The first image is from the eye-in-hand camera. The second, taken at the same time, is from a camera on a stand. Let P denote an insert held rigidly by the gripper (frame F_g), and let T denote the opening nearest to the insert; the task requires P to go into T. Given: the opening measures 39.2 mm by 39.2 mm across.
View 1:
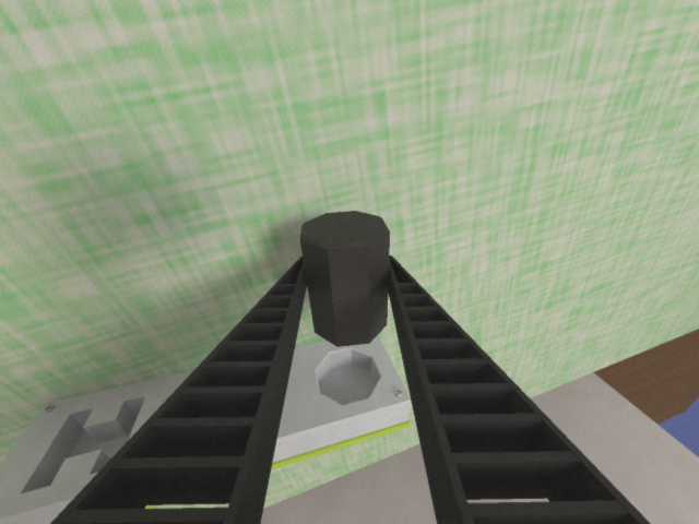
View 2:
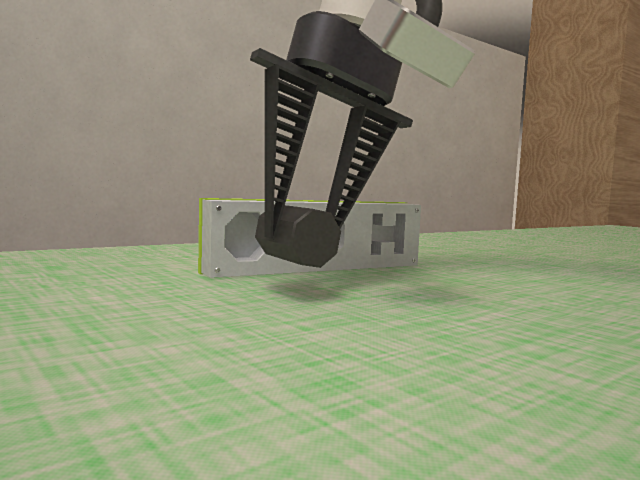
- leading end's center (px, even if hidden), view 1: (349, 320)
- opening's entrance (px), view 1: (347, 373)
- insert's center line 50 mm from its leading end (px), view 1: (344, 231)
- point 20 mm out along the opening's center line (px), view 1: (346, 351)
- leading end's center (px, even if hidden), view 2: (278, 230)
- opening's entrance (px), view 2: (248, 236)
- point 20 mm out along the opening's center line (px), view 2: (258, 239)
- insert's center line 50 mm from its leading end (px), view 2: (314, 238)
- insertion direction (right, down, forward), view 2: [-0.51, -0.11, 0.86]
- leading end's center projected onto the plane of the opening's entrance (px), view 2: (248, 223)
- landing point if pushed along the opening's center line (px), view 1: (351, 386)

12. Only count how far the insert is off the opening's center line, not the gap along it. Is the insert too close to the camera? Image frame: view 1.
Yes.

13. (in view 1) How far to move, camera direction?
10.0 mm away from the camera.

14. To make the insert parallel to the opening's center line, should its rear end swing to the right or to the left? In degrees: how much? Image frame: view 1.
right, 1.4°

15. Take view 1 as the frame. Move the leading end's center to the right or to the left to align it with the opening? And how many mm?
left, 2.3 mm

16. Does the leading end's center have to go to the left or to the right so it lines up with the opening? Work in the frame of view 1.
left
